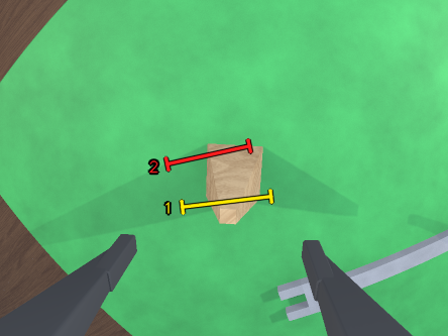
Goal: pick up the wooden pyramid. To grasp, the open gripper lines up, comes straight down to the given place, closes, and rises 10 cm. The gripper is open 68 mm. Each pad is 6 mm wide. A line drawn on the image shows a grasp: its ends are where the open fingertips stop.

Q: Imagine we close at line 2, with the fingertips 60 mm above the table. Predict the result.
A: The fingers miss it, and close on air.
